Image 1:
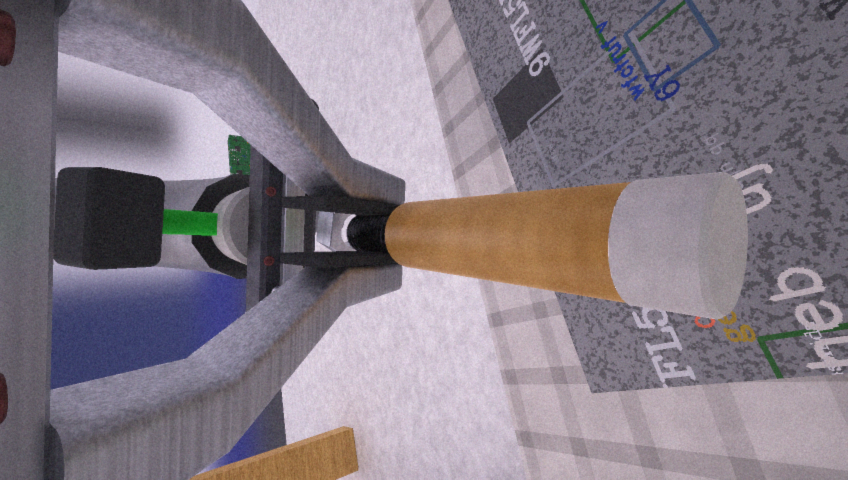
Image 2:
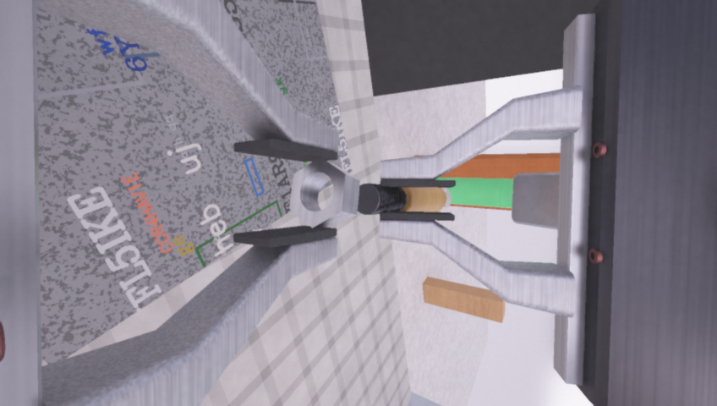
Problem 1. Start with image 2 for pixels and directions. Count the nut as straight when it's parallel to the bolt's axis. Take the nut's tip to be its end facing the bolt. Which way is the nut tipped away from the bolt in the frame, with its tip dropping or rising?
dropping

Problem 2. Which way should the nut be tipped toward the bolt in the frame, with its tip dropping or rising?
rising

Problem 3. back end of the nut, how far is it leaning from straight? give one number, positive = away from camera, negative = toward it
-5°

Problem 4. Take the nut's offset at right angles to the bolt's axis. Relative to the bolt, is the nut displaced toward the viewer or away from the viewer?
Away from the viewer

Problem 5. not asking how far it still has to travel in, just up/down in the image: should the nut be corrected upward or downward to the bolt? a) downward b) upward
a
